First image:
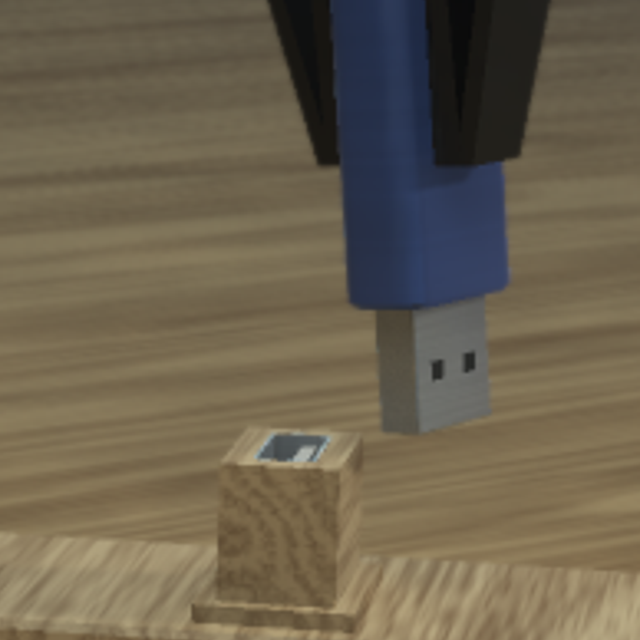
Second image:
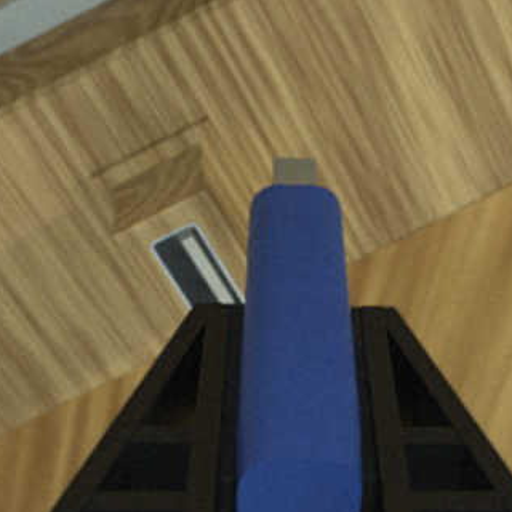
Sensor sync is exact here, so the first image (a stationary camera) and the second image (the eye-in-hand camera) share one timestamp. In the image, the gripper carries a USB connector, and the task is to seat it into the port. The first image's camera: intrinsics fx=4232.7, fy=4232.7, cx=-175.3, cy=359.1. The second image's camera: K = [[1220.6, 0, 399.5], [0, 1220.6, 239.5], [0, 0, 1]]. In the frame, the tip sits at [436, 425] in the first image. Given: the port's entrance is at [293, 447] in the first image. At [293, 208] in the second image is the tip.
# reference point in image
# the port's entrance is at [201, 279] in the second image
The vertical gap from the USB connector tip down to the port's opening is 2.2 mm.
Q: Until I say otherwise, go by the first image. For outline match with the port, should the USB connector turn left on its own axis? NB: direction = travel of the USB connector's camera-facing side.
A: no

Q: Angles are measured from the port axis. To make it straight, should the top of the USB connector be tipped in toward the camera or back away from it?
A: It should be tipped 2 degrees in toward the camera.

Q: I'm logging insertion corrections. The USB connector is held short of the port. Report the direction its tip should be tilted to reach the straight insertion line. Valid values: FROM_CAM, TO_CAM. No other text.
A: FROM_CAM

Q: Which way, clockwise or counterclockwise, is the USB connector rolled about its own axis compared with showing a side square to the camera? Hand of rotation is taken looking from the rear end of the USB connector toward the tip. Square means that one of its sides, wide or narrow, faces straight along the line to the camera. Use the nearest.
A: clockwise

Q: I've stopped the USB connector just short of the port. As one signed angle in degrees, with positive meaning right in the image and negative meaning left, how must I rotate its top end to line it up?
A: 5°

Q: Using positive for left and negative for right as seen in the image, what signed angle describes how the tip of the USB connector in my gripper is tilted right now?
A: -5°

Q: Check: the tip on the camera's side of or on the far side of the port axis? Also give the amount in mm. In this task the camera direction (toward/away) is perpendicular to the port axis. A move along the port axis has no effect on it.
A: 2 mm to the far side

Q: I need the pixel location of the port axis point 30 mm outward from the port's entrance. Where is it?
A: [302, 130]

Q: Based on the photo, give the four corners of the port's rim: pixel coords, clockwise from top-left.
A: [275, 434], [328, 437], [311, 462], [256, 459]

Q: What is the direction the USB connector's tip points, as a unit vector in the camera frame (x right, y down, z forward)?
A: [0.07, 0.99, 0.13]

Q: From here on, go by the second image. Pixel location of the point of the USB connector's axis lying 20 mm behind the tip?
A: [294, 307]

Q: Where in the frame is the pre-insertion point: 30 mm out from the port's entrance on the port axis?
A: [213, 444]

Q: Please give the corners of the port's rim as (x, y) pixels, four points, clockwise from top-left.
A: [151, 245], [193, 224], [248, 312], [208, 332]

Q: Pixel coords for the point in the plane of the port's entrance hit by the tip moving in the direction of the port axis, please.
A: [291, 199]

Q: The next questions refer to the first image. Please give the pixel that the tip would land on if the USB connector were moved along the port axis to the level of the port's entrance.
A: [435, 448]

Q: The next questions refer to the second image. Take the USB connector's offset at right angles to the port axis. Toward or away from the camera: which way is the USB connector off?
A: Toward the camera

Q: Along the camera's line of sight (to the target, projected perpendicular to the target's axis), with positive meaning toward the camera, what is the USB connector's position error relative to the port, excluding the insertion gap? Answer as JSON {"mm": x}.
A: {"mm": 8}
